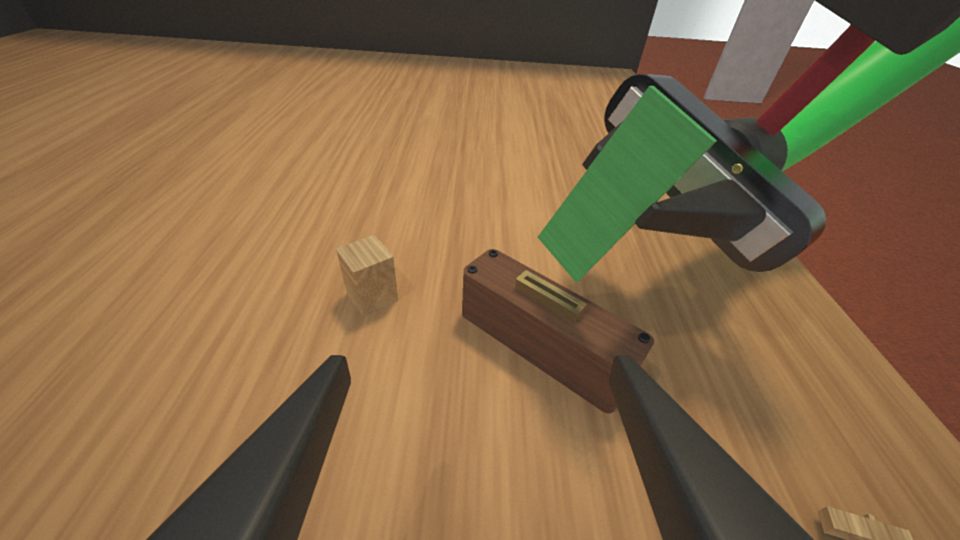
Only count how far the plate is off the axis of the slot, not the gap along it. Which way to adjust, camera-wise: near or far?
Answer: Near.
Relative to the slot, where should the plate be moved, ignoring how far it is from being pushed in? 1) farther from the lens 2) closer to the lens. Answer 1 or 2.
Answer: 2
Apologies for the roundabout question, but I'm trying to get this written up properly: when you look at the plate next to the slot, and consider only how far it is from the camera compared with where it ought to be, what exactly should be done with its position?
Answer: Move it closer to the camera
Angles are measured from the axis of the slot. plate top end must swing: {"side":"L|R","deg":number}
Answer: {"side":"L","deg":20.3}
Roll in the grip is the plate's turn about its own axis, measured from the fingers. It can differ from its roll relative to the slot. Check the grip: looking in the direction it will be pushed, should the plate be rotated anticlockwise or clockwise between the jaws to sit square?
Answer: It should be rotated clockwise between the jaws.
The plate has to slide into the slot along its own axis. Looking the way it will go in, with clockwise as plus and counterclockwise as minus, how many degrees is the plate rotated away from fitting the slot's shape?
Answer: +10.2°
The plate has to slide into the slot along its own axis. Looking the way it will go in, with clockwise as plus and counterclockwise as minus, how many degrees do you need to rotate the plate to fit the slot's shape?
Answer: -10.2°
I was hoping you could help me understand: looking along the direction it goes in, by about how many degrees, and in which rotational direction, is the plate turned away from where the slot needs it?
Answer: 10.2° clockwise
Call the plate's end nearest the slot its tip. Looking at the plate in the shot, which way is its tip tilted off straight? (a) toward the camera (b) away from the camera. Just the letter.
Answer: b
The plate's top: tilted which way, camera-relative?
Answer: Toward the camera.
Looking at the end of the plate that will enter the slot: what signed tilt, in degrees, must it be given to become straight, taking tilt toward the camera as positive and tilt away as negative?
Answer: 3.1°
